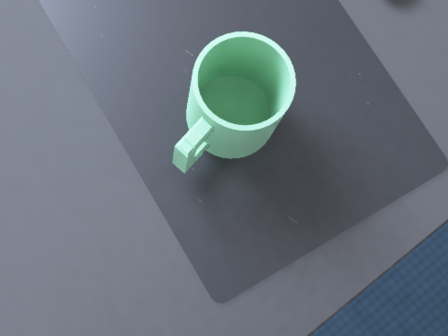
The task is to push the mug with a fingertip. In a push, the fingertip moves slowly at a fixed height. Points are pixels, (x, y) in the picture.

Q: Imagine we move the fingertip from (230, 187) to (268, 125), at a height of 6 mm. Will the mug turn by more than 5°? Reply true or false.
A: true
